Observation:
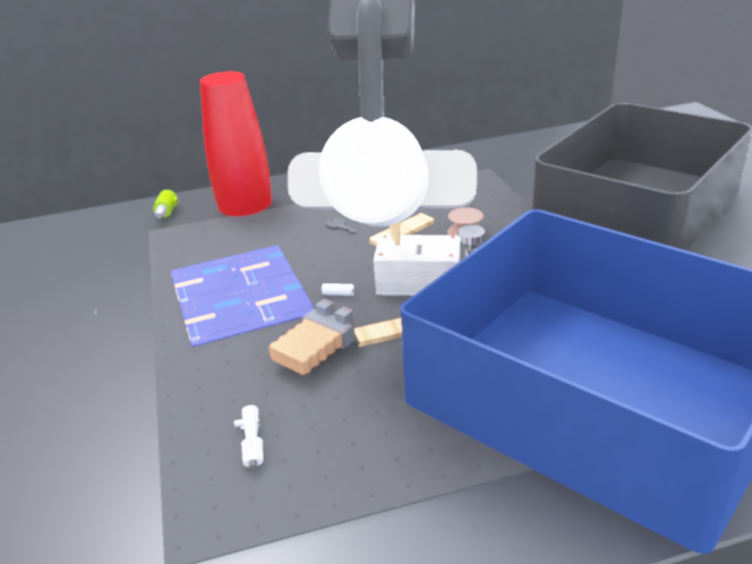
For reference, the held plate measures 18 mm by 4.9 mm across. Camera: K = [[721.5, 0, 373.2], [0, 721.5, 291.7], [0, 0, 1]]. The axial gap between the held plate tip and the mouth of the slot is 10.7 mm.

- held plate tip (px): (395, 241)
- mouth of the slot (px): (418, 249)
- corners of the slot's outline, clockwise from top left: (416, 243), (423, 243), (421, 255), (414, 255)
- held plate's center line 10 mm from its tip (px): (395, 230)
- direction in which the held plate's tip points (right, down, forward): [0.05, 0.82, 0.57]
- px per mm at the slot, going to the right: 1.2
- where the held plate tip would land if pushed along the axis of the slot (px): (396, 252)
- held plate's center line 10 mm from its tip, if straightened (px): (395, 230)

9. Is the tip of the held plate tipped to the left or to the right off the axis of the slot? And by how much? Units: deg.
left, 1°

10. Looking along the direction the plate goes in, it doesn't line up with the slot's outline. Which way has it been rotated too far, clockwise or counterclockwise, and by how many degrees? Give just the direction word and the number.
counterclockwise 20

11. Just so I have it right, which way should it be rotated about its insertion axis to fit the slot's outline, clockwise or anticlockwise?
Clockwise

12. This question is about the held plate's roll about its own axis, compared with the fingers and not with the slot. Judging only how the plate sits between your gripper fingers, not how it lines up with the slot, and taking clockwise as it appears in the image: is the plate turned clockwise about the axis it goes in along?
No

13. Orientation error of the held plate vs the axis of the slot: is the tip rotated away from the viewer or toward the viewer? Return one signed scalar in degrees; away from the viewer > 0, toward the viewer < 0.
2
